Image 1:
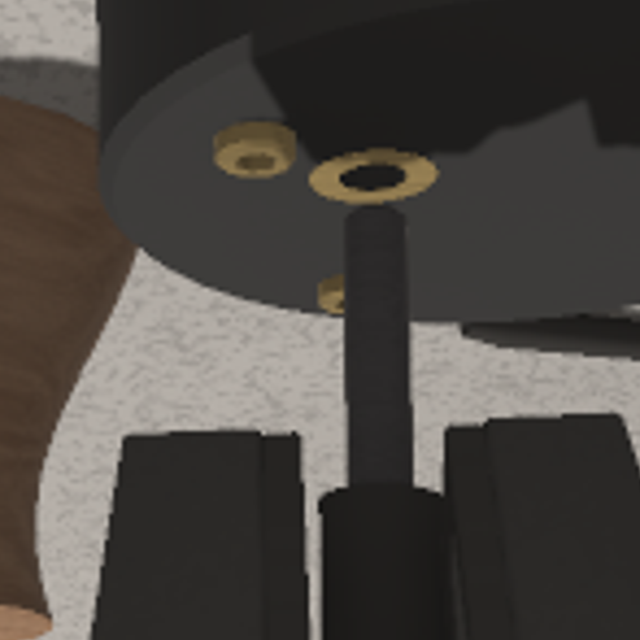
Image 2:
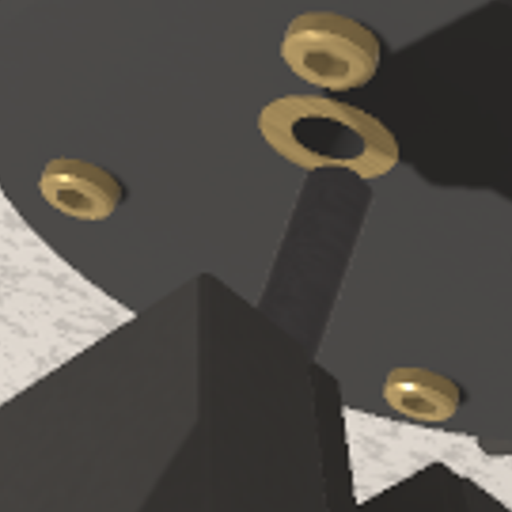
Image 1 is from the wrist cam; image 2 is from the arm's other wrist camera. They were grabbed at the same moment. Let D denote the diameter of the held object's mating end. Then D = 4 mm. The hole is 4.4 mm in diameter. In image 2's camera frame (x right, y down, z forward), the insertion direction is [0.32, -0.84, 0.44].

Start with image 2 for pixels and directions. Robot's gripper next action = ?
Move the held object 1.4 mm left and 1.8 mm away from the camera. Then push it straight in.

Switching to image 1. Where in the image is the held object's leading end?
(375, 212)

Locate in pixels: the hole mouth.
(373, 177)

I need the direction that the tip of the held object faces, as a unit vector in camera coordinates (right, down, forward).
[0.00, -0.94, 0.33]

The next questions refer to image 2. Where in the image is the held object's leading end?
(341, 179)

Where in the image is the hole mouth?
(328, 137)

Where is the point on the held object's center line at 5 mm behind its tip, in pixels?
(314, 254)

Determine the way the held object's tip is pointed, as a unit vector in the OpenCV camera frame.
[0.35, -0.82, 0.46]

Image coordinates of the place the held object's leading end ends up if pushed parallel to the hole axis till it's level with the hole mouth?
(357, 129)

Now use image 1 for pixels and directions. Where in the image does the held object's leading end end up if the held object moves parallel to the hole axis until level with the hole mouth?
(372, 162)
